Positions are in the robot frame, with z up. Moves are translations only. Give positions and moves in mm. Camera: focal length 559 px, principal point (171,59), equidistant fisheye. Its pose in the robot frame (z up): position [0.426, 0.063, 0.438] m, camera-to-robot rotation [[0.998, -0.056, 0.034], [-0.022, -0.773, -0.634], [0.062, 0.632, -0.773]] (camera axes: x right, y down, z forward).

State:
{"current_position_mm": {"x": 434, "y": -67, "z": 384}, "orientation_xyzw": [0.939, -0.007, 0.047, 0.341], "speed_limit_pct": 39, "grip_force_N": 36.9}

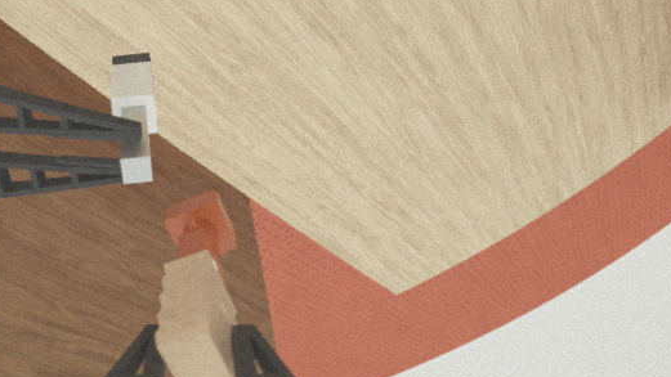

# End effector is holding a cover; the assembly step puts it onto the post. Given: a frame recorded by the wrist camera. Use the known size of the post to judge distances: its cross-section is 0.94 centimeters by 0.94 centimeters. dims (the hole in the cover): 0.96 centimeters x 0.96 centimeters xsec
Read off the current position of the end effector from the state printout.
{"x": 434, "y": -67, "z": 384}
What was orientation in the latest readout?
[0.939, -0.007, 0.047, 0.341]
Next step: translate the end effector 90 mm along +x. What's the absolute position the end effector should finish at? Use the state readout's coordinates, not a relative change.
{"x": 524, "y": -67, "z": 384}
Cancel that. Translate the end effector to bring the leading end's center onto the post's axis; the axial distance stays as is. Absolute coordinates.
{"x": 414, "y": -47, "z": 378}
